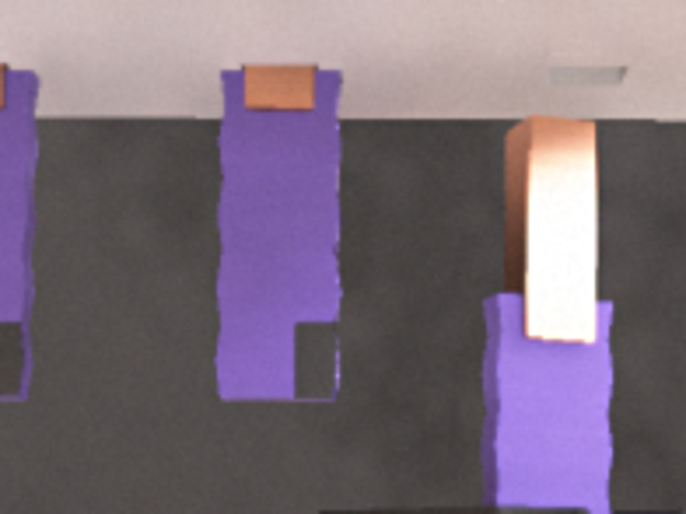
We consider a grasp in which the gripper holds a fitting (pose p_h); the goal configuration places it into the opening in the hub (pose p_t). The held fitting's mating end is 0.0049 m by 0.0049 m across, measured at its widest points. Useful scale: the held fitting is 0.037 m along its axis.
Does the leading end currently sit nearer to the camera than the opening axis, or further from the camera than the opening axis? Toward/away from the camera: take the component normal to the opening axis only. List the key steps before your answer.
Leading end at (550, 126), opening at (586, 76)
Gap along the axis ≈ 4.1 mm
Pushed straight in, it lands at (550, 70)
Its miss has a component of 6.4 px nearer to the camera
Scale that way ≈ 3.61 px/mm
Offset = 6.4 / 3.61 = 1.8 mm
=> nearer
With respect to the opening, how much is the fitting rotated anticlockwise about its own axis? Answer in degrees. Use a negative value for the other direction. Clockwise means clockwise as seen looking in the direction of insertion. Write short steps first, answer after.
Across its leading end, its midline runs from (518, 122) to (581, 130)
Matched to the opening, that would run from (516, 125) to (584, 127)
So it's rolled about 18° clockwise
=> -18
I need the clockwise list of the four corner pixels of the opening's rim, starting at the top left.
(550, 66), (628, 66), (619, 86), (545, 86)
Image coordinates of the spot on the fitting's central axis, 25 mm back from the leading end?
(546, 470)
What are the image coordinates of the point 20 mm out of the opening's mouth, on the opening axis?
(588, 346)
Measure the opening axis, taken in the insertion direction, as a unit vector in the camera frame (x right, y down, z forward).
[0.00, -0.99, 0.12]
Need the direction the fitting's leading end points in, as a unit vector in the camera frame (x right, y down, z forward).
[0.02, -0.98, 0.17]
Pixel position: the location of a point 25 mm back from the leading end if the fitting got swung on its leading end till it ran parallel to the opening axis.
(552, 471)
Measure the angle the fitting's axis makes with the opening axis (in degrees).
3°
